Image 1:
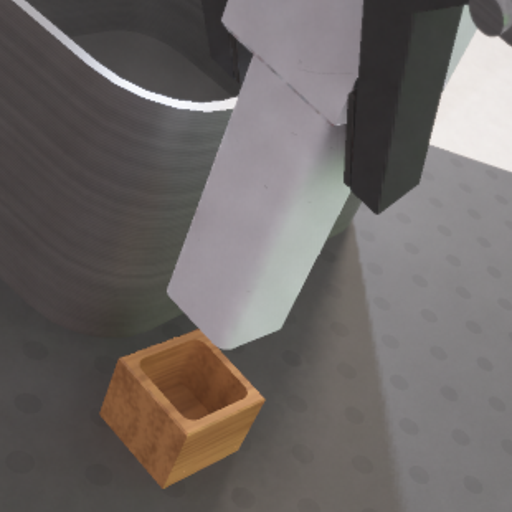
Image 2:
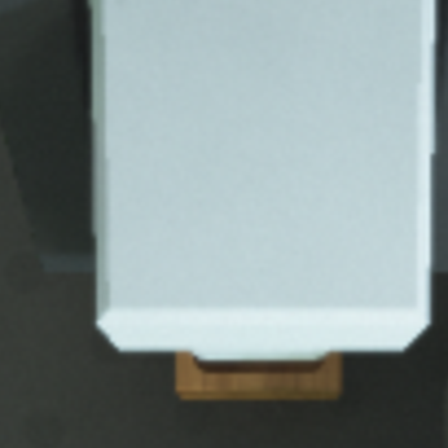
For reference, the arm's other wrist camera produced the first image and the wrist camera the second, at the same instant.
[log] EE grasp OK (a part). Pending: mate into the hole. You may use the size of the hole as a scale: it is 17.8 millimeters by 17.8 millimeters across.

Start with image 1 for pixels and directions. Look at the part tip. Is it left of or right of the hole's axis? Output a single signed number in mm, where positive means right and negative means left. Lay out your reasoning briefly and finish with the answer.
Lower end at (225, 307), hole at (194, 378)
Gap along the axis ≈ 20.2 mm
Pushed straight in, it lands at (194, 378)
Its miss has a component of 0.2 px left
Scale that way ≈ 4.93 px/mm
Offset = 0.2 / 4.93 = 0.0 mm
Answer: 0.0
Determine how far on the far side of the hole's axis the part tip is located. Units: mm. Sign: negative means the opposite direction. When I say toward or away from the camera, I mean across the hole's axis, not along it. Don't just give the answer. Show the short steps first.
Lower end at (225, 307), hole at (194, 378)
Gap along the axis ≈ 20.2 mm
Pushed straight in, it lands at (194, 378)
Its miss has a component of 0.2 px away from the camera
Scale that way ≈ 3.38 px/mm
Offset = 0.2 / 3.38 = 0.1 mm
Answer: 0.1
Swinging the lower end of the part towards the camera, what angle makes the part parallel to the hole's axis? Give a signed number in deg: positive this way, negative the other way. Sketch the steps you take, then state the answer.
Lower end at (225, 307)
50 mm back along its center line: (329, 70)
If it were straight, that would be at (331, 71)
The difference has a component of 0.4 px away from the camera
At about 2.84 px/mm, that's 0.4 / 2.84 = 0.1 mm
Its top leans asin(0.1 / 50) = 0° that way
Answer: 0
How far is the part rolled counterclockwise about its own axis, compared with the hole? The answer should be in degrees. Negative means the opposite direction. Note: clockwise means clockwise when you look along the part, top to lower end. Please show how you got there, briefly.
Across its lower end, its midline runs from (196, 277) to (255, 339)
Matched to the hole, that would run from (196, 277) to (255, 339)
So it's rolled about 0°
Answer: 0
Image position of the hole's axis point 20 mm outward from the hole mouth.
(225, 308)
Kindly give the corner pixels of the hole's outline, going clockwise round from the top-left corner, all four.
(134, 361), (199, 336), (252, 394), (189, 423)
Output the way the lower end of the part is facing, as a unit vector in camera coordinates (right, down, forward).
[-0.38, 0.61, 0.69]
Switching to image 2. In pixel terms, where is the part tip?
(259, 282)
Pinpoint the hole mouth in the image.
(259, 303)
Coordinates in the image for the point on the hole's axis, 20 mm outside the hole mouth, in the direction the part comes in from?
(258, 282)
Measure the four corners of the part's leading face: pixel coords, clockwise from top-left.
(184, 204), (334, 204), (332, 359), (185, 359)
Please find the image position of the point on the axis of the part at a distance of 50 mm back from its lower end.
(261, 203)
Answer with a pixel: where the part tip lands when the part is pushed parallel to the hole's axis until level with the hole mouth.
(259, 303)
